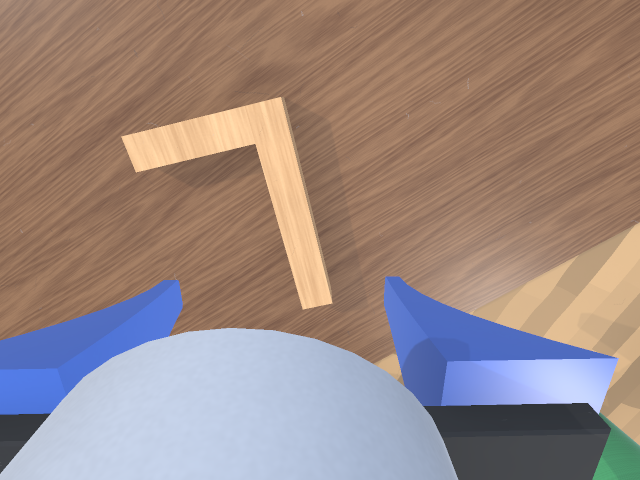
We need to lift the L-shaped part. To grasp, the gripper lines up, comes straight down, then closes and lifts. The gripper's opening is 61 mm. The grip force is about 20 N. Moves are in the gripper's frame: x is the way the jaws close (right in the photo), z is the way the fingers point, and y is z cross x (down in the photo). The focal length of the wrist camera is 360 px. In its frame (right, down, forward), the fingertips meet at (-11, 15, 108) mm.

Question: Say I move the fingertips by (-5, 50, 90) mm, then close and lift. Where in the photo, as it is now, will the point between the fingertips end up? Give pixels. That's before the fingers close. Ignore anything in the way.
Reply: (291, 290)

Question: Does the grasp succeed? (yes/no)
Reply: yes
